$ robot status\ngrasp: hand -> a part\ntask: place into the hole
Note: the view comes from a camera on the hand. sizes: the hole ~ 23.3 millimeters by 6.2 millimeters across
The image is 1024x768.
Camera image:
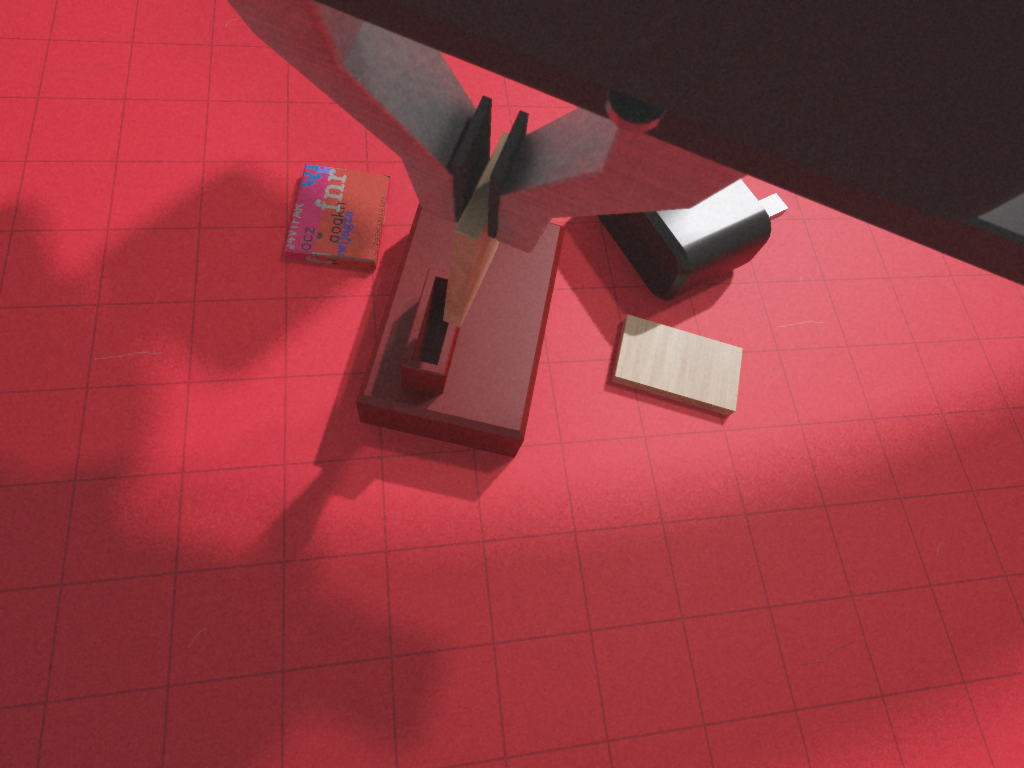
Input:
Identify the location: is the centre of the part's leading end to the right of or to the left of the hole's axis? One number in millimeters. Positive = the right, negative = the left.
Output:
6.8
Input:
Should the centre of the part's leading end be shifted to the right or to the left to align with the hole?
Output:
left
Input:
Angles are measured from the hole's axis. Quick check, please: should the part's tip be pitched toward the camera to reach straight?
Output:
Yes
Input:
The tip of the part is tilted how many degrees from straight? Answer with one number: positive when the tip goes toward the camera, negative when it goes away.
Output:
-5°
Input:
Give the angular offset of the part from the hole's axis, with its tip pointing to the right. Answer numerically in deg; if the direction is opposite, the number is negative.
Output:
-1
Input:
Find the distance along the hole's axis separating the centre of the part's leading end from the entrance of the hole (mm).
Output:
18.2
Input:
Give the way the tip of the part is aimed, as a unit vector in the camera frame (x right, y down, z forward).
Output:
[-0.15, 0.29, 0.94]
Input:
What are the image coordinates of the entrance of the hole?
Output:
[436, 319]
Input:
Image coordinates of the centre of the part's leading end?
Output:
[470, 283]
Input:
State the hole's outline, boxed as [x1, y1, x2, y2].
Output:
[411, 276, 459, 365]
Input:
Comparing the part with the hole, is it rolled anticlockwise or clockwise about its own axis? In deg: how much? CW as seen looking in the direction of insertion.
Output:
10 degrees clockwise
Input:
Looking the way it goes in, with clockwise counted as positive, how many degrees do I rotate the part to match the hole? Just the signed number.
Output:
-10
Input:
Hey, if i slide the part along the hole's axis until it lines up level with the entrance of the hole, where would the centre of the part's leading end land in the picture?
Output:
[464, 323]
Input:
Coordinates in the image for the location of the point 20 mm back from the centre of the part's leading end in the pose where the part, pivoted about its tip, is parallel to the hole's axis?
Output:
[479, 227]
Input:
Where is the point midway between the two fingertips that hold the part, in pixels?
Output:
[488, 203]
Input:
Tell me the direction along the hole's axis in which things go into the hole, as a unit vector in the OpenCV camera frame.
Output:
[-0.14, 0.38, 0.91]
